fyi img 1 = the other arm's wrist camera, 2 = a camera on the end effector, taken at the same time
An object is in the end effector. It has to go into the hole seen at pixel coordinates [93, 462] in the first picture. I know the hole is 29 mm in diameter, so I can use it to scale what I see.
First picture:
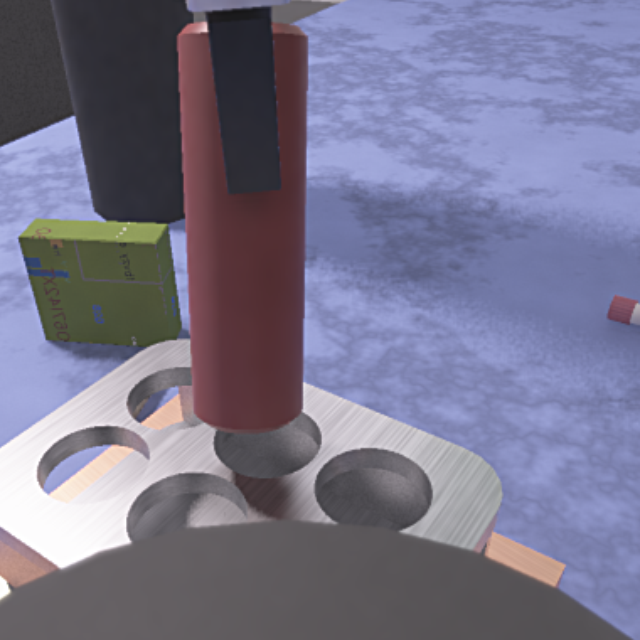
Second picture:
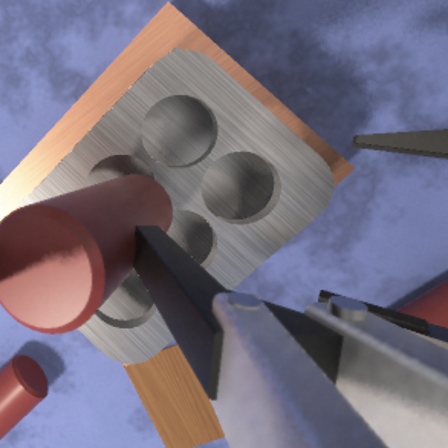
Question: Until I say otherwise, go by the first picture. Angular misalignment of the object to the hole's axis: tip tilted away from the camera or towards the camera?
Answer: Towards
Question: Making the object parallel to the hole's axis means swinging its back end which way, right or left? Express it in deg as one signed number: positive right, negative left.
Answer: -6
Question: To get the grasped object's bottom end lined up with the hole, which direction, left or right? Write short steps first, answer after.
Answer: Tip at (248, 414), hole at (93, 462)
Gap along the axis ≈ 14.0 mm
Pushed straight in, it lands at (251, 455)
Its miss has a component of 156.9 px right
Scale that way ≈ 3.91 px/mm
Offset = 156.9 / 3.91 = 40.1 mm
Answer: Left
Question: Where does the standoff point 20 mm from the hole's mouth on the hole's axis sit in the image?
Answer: (78, 403)
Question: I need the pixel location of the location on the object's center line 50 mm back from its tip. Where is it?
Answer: (245, 210)
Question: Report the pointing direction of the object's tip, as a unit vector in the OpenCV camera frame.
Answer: [-0.01, 0.94, 0.35]
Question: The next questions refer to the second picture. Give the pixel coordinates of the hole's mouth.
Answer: (123, 296)
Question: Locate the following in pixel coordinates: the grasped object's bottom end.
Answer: (136, 209)
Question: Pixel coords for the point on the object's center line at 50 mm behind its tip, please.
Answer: (95, 235)
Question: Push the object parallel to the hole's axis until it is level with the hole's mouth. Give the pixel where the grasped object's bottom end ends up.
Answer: (134, 201)
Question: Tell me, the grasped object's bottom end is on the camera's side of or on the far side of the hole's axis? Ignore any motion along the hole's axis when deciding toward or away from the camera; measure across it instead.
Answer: Camera's side
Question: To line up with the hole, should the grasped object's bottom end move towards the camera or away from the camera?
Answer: Away
